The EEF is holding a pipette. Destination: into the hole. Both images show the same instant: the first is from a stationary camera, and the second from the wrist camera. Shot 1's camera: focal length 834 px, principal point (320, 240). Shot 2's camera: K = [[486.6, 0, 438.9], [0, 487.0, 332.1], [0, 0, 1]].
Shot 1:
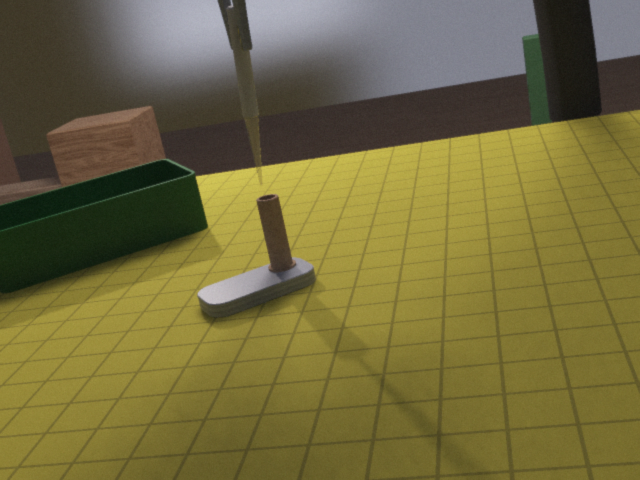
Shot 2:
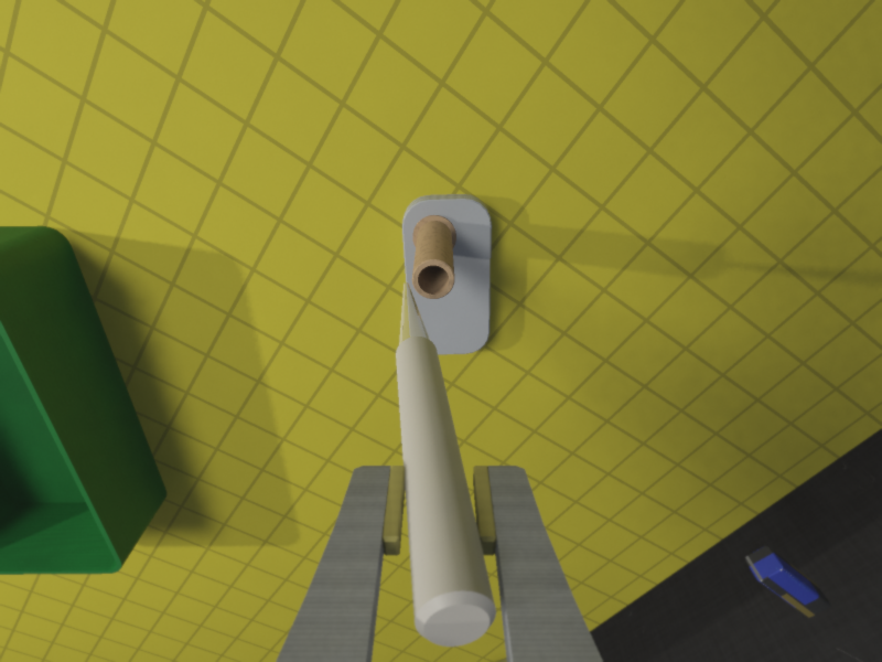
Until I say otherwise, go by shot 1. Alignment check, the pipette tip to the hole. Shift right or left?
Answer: Right
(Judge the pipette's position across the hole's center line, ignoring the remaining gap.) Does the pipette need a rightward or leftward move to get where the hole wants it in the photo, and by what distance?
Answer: Rightward, 1.9 mm
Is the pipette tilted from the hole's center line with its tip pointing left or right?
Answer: Left
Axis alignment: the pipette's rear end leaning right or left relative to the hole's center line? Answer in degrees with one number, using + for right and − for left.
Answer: 4
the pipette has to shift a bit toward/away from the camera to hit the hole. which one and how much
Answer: toward, 8.7 mm
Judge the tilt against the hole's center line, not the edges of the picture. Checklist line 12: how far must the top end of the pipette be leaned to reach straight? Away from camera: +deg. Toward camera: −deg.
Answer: 6°
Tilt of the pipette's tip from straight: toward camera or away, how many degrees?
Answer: Away, 6°
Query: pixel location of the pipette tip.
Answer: (261, 185)
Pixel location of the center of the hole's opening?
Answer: (267, 197)
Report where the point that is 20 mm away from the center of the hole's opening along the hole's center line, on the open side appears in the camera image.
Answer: (260, 167)
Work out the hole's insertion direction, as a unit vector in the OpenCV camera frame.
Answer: [0.19, 0.93, 0.32]
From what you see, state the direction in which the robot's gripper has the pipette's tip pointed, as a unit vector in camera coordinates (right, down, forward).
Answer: [0.11, 0.91, 0.41]
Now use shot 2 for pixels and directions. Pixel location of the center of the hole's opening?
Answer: (433, 280)
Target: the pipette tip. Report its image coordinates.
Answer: (406, 284)
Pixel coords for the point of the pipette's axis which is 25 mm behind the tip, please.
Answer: (411, 316)
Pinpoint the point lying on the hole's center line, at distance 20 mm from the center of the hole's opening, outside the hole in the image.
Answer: (432, 305)
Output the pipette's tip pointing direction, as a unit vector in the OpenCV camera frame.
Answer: [-0.11, -0.45, 0.89]
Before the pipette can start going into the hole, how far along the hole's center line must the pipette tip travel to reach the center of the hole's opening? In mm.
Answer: 6.6 mm
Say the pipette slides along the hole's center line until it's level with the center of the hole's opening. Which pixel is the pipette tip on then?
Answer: (407, 277)
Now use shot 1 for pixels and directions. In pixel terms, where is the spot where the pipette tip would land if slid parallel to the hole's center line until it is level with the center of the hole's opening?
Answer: (263, 194)
